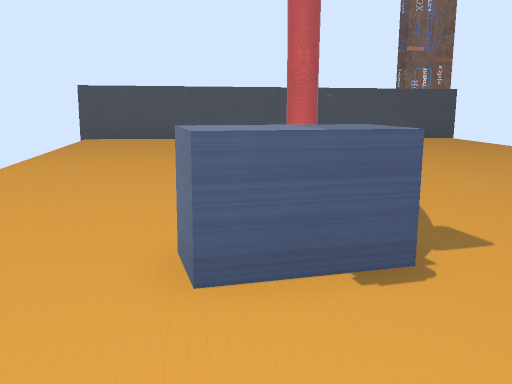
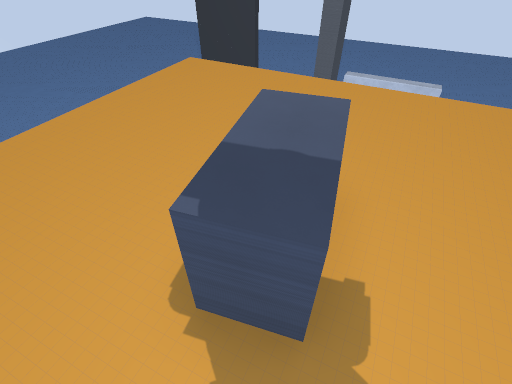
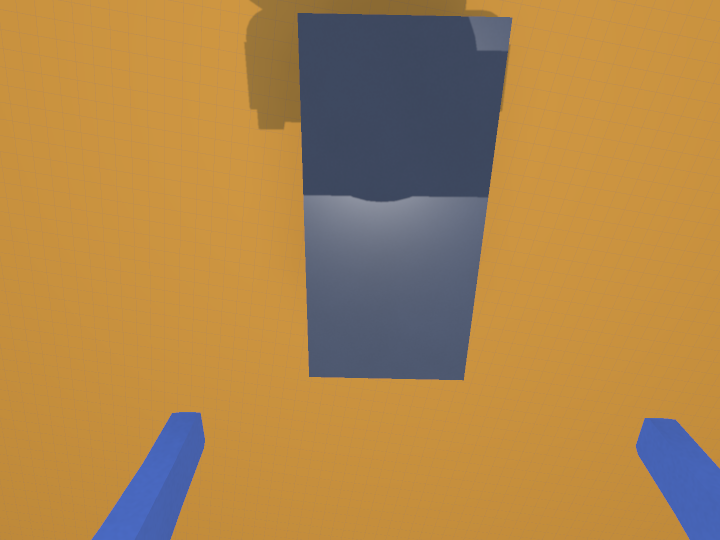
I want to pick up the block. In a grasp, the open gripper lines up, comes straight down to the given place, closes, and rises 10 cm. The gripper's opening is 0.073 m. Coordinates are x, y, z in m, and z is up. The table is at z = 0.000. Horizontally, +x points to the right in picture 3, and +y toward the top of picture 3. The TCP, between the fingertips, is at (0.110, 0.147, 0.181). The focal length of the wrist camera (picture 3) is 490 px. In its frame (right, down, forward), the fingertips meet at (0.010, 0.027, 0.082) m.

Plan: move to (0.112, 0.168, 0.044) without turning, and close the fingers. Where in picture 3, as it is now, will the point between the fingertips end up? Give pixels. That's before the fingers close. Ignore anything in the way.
(394, 144)

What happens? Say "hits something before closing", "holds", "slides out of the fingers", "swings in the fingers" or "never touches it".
holds
